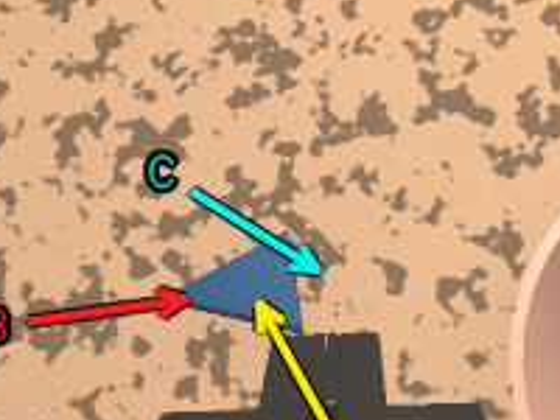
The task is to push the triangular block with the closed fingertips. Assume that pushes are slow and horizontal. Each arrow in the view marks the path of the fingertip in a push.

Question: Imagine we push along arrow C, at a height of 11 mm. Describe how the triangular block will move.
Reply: It slides, and turns clockwise by about 40° (seen from above).
